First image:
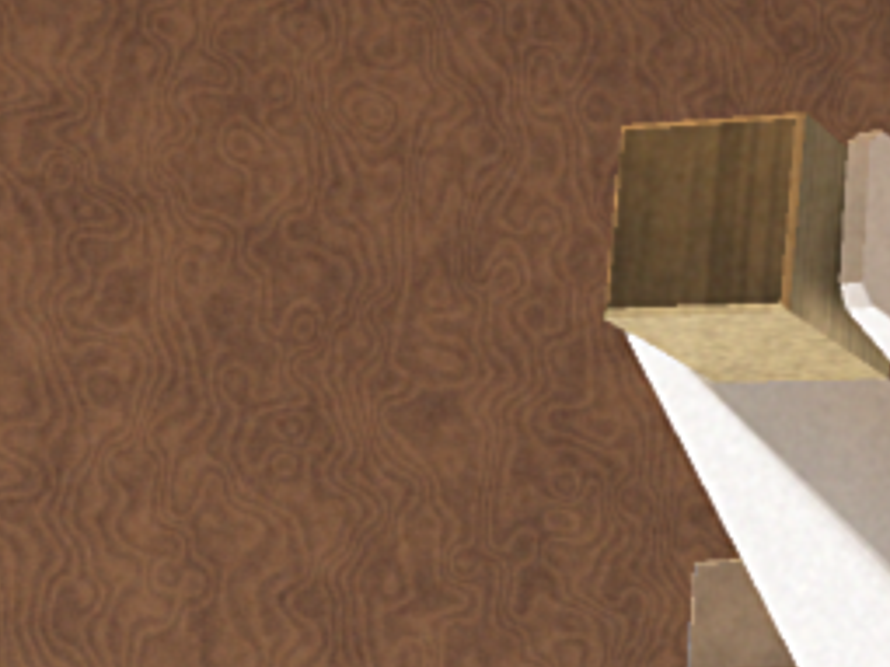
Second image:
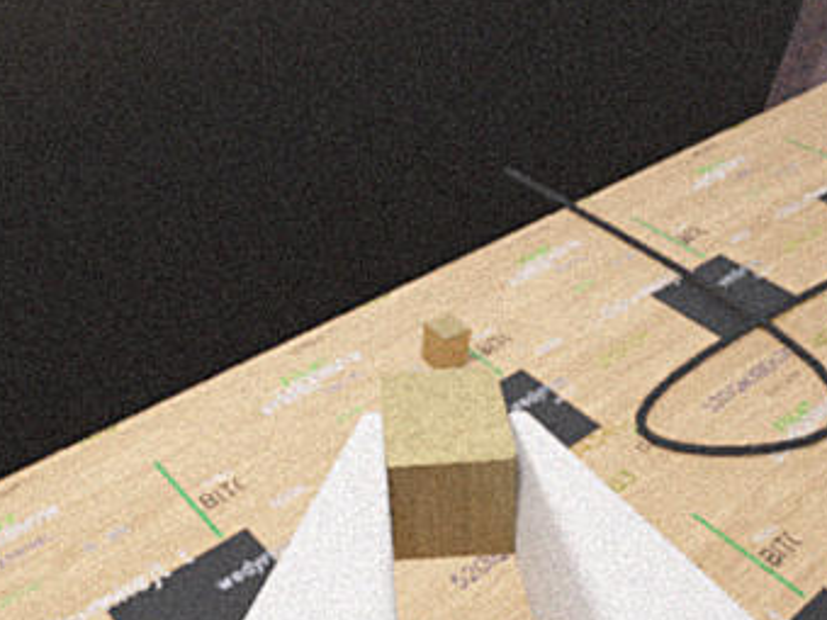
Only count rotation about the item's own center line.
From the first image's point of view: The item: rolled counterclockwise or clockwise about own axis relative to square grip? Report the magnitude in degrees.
5° clockwise

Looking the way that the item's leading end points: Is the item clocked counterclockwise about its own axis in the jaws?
Yes

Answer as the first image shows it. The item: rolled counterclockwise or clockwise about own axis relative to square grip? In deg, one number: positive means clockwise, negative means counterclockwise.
5

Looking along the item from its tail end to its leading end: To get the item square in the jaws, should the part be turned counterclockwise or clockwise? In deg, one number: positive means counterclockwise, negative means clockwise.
-5
